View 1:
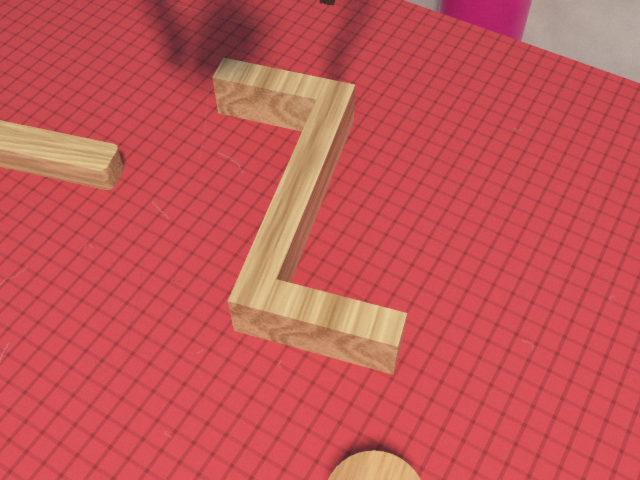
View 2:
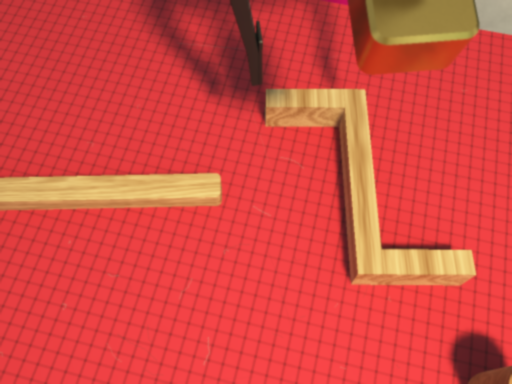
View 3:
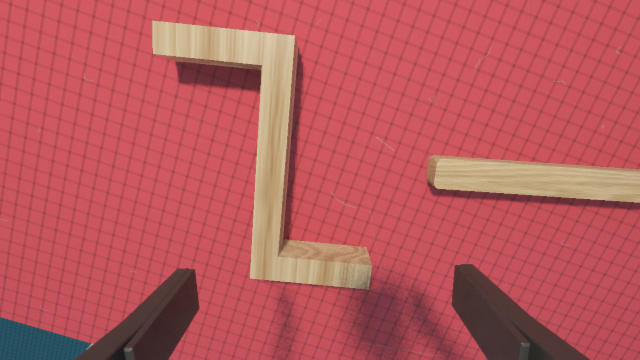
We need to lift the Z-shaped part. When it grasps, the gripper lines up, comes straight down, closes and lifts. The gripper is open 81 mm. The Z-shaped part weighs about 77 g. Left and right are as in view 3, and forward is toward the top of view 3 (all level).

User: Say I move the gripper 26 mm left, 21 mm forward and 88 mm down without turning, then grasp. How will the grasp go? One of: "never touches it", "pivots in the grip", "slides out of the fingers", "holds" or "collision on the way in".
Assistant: never touches it

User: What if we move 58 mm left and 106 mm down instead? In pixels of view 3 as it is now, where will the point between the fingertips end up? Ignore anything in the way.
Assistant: (232, 196)

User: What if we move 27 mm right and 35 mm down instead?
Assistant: (387, 241)

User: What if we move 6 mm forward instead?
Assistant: (324, 270)

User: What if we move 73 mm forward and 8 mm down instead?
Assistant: (325, 46)

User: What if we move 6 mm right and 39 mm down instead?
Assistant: (338, 237)

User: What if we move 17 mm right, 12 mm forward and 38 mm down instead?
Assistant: (363, 213)

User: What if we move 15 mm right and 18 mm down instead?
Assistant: (363, 260)
